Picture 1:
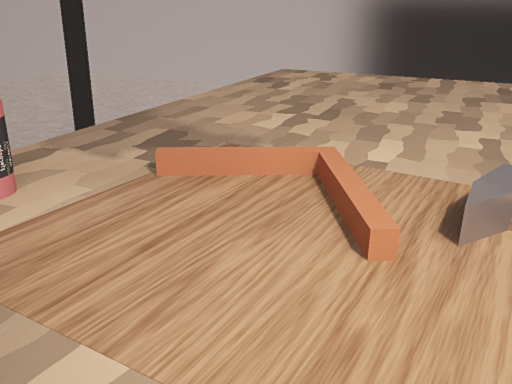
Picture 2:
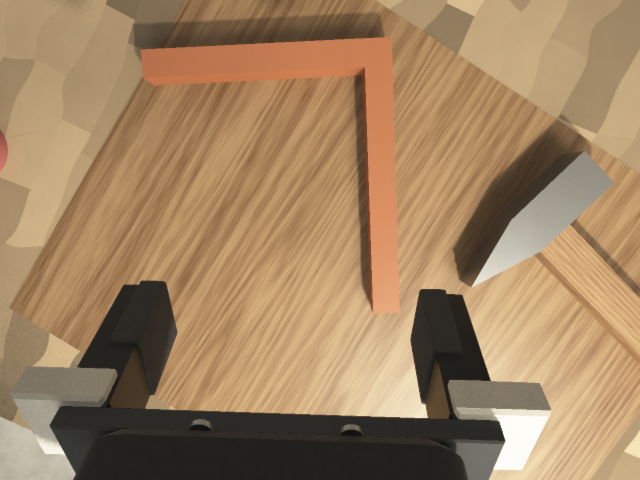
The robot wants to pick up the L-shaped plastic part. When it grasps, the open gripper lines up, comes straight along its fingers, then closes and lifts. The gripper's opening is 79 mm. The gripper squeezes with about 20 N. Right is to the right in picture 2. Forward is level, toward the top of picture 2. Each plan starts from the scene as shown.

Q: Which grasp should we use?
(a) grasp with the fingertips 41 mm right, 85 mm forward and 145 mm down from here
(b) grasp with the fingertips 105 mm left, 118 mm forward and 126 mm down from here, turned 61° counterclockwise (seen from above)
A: (a)

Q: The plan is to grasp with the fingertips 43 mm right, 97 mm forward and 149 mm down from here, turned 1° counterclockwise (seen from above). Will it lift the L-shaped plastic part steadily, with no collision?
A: Yes.

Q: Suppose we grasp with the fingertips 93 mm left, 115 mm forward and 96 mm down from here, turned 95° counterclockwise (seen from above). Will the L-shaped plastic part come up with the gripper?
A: No.

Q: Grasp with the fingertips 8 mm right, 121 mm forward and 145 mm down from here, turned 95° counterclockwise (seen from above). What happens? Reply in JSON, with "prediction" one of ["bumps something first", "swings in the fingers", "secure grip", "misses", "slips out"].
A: {"prediction": "secure grip"}

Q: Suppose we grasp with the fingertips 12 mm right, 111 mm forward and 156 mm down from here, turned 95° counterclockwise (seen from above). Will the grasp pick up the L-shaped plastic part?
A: No.

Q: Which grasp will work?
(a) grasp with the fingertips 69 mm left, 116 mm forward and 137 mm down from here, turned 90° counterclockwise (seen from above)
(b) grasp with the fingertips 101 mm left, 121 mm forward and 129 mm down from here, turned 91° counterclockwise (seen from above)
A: (a)

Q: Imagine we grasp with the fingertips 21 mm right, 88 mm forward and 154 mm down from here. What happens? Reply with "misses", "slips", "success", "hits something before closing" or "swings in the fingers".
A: hits something before closing

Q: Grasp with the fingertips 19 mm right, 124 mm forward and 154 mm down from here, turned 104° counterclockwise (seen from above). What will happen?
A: A finger hits the L-shaped plastic part on the way in.
